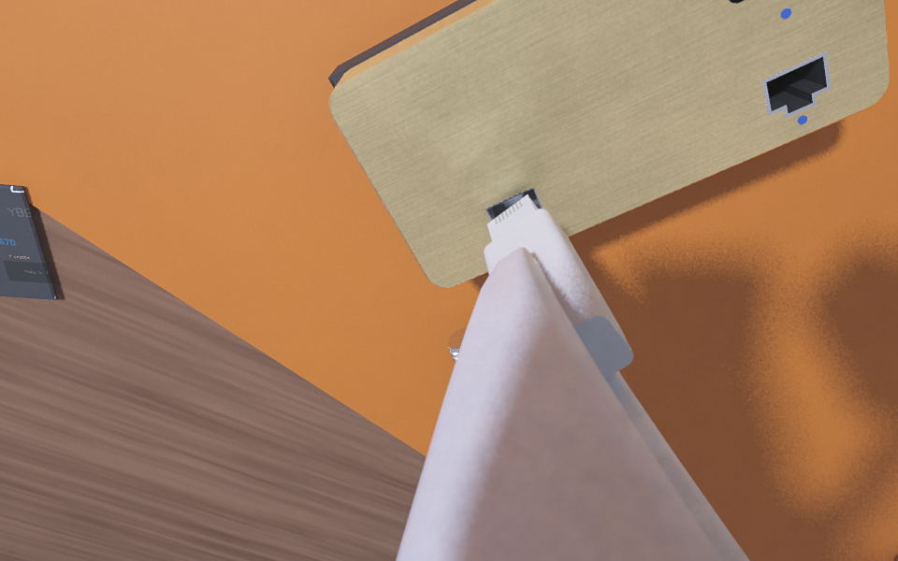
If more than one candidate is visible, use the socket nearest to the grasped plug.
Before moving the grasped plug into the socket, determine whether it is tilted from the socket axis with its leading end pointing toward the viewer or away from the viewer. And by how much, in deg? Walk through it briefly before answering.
If it were straight, the grasped plug would be seen about 26° from end-on
It's seen about 25° from end-on
Its tail end leans 26 - 25 = 1° toward the viewer, so its leading end points away from the viewer
=> away, 1°

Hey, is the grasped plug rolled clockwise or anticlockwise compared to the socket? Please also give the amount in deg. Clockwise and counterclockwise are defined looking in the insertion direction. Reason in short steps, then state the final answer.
Across its leading end, its midline runs from (495, 233) to (535, 204)
Matched to the socket, that would run from (492, 229) to (537, 208)
So it's rolled about 12° anticlockwise
=> anticlockwise, 12°

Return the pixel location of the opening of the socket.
(515, 211)

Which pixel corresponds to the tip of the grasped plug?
(514, 219)

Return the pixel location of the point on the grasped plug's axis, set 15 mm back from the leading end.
(526, 246)

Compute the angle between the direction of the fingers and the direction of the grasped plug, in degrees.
2°

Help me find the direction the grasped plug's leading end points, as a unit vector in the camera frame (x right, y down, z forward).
[-0.05, -0.49, 0.87]

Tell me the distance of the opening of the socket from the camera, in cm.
13.9 cm

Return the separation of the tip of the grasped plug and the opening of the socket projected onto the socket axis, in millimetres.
4.1 mm

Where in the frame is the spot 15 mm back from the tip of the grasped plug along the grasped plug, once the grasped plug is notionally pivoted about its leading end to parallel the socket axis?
(524, 248)

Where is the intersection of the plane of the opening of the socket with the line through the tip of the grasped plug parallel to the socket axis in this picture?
(512, 212)
